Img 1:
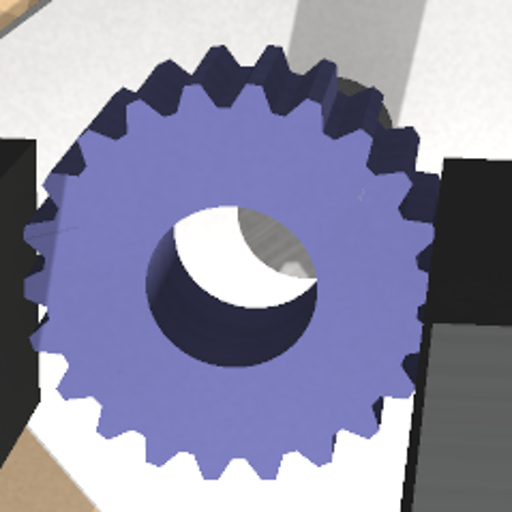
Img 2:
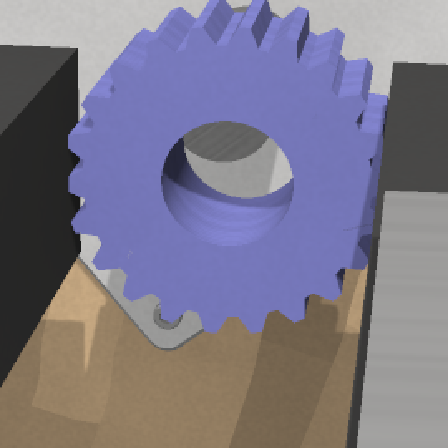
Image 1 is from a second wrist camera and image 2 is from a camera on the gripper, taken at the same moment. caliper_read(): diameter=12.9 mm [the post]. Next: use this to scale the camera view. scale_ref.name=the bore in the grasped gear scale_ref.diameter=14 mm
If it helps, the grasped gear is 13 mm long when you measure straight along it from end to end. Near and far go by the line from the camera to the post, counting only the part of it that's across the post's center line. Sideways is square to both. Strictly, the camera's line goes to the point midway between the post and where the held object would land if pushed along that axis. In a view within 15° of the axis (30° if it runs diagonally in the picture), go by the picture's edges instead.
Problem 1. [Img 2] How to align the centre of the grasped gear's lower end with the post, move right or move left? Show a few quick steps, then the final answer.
Leading end at (244, 141), post at (221, 111)
Gap along the axis ≈ 7.8 mm
Pushed straight on, it lands at (253, 118)
Its miss has a component of 32.1 px right
Scale that way ≈ 8.36 px/mm
Offset = 32.1 / 8.36 = 3.8 mm
Answer: left

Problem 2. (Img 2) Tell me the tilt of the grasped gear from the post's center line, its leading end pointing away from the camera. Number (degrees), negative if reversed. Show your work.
If it were straight, the grasped gear would be seen about 22° from end-on
It's seen about 22° from end-on
Its back end leans 22 - 22 = 0°
Answer: 0
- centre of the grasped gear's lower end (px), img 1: (253, 233)
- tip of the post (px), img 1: (306, 213)
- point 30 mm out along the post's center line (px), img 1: (263, 343)
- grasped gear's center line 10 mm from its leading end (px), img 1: (236, 274)
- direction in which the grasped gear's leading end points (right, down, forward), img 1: [0.00, -0.24, 0.97]
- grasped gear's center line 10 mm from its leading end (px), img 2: (231, 173)
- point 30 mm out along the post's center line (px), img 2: (174, 211)
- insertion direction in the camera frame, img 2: [0.00, -0.23, 0.97]
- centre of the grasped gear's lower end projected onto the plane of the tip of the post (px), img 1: (265, 204)

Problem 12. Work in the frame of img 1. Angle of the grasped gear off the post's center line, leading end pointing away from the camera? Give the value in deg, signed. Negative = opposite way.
0
